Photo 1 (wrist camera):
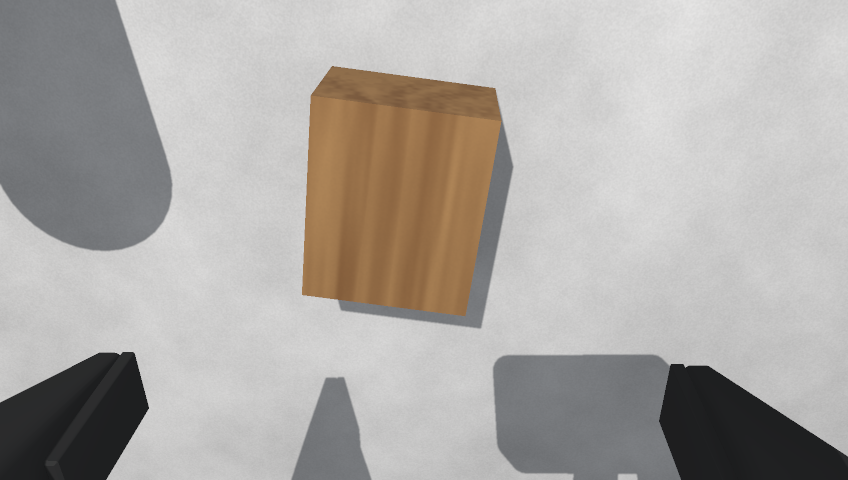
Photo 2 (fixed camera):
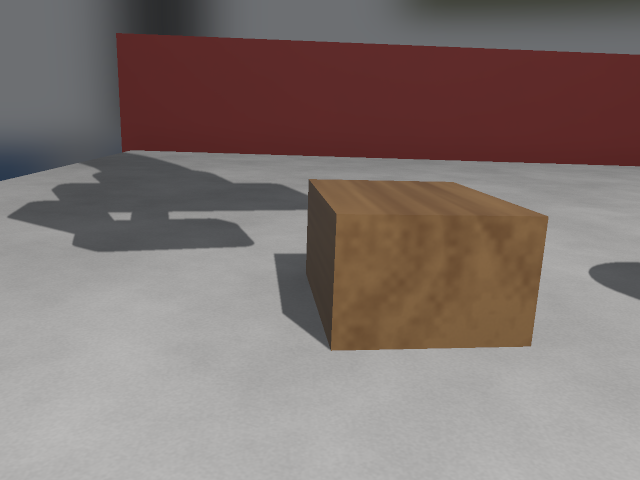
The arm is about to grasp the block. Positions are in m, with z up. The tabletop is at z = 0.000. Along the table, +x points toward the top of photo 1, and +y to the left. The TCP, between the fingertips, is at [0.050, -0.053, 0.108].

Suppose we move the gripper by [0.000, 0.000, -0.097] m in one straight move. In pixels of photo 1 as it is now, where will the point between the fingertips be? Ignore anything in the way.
[423, 183]

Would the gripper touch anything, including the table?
No

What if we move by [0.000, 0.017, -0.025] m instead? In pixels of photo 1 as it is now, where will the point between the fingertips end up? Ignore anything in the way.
[330, 308]

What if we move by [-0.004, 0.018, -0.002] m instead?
[308, 391]

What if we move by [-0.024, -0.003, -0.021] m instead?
[421, 406]

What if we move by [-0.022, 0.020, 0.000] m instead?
[302, 467]
